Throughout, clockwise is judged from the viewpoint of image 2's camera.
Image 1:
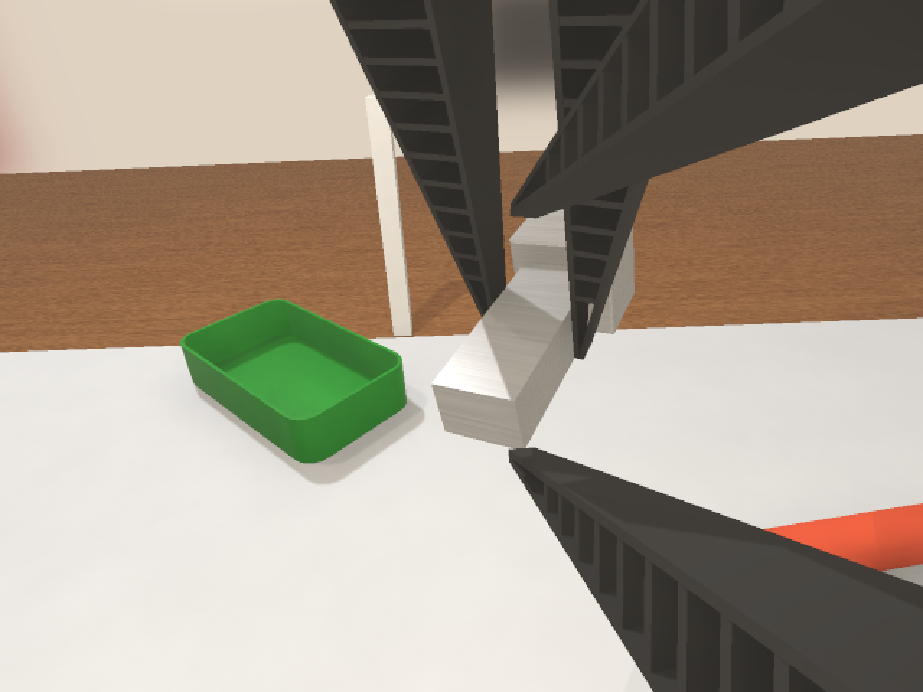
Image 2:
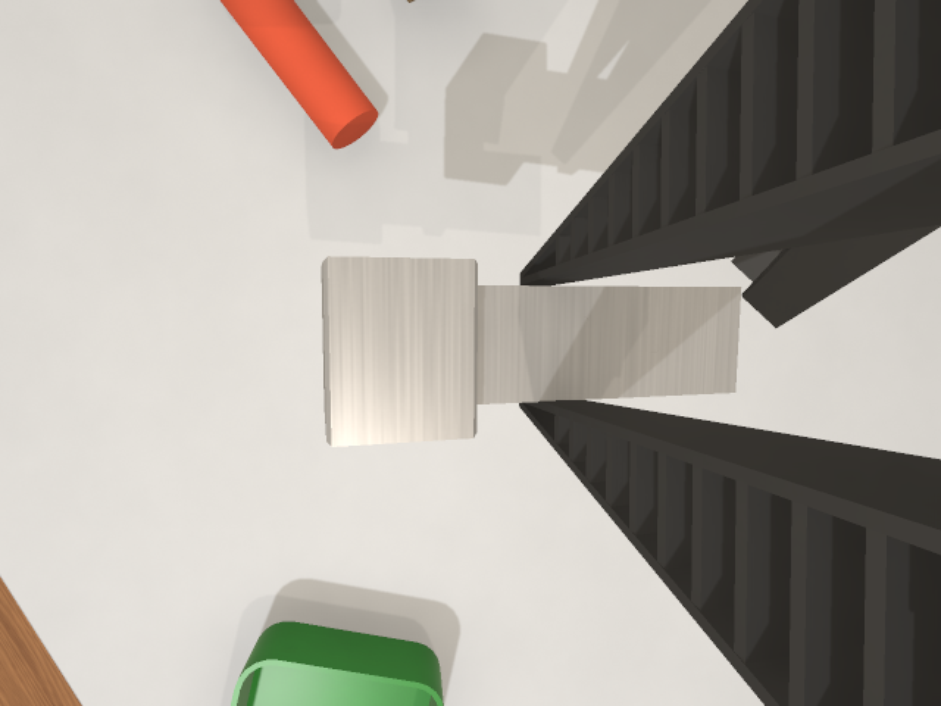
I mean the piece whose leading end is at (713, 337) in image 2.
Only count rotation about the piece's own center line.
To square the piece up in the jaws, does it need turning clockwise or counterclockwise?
counterclockwise
